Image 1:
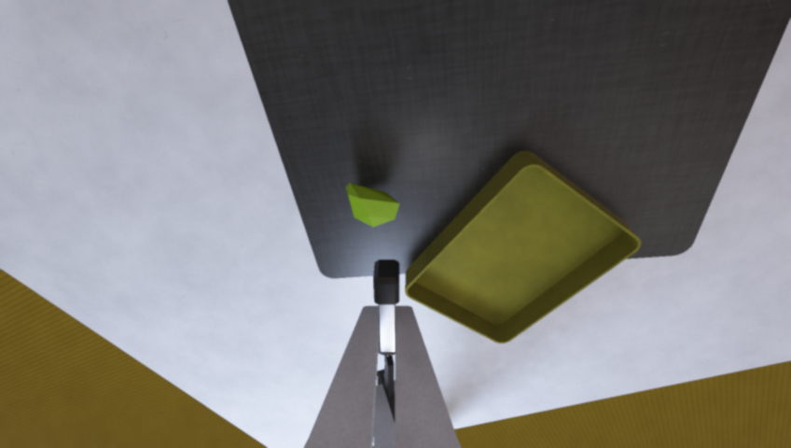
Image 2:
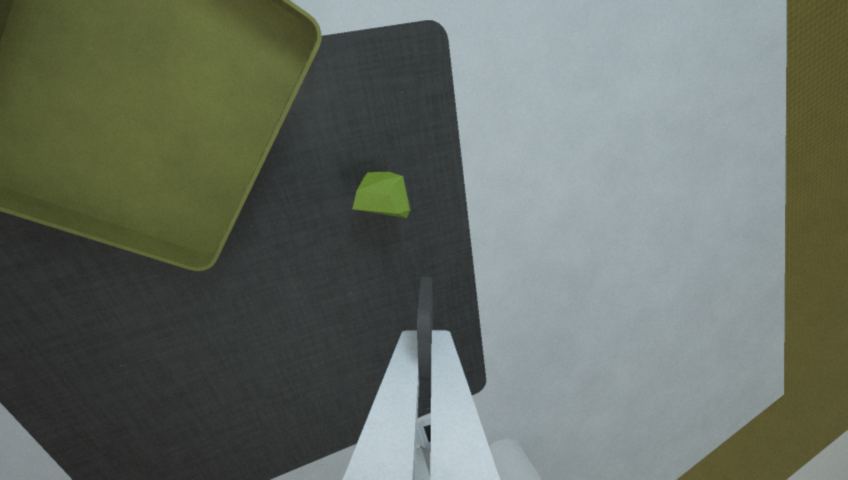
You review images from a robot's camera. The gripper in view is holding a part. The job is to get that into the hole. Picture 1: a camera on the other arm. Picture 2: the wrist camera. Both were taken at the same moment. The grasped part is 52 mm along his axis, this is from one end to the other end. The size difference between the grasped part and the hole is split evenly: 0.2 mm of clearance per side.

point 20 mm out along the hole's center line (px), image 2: x=429, y=396

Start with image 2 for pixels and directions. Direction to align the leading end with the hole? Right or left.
right
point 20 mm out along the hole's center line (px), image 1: x=388, y=373
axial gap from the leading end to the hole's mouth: 11 mm
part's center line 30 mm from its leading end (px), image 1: x=389, y=396
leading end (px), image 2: x=427, y=406
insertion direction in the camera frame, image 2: [0.02, 0.90, 0.44]

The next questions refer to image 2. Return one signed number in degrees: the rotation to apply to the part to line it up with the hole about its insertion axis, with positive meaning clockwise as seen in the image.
-19

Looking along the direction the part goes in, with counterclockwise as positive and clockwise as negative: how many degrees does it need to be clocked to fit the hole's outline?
19°
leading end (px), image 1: x=388, y=354
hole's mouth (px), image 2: x=429, y=433
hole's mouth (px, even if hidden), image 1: x=388, y=342

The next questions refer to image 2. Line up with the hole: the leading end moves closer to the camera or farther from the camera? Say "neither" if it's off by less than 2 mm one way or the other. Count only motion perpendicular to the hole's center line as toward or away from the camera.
closer

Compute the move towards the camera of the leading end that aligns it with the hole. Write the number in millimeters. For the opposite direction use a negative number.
3
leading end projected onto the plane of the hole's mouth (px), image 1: x=388, y=336
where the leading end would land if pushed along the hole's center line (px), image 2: x=427, y=426
